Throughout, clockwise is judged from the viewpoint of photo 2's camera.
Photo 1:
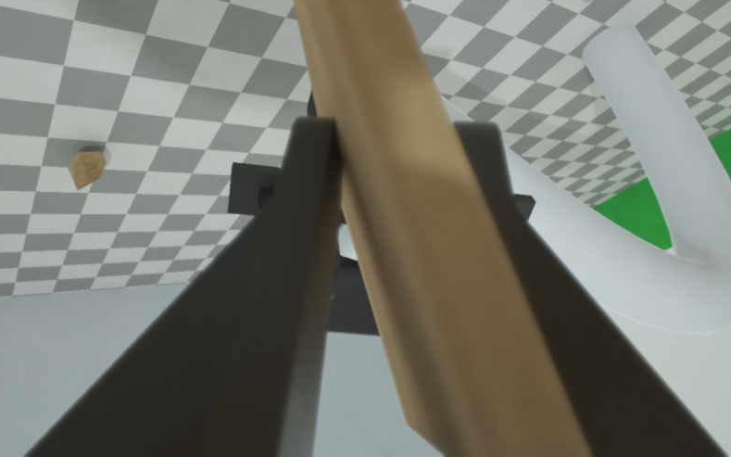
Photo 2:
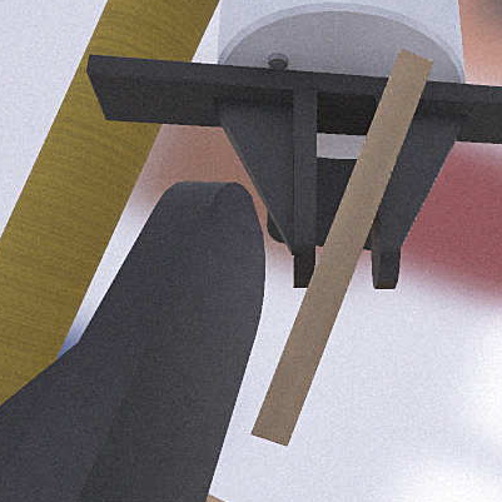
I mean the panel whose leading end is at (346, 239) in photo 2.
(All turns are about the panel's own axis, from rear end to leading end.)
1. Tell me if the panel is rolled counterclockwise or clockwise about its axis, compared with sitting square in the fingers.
clockwise
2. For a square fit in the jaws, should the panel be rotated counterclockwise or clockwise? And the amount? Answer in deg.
counterclockwise, 19.8°
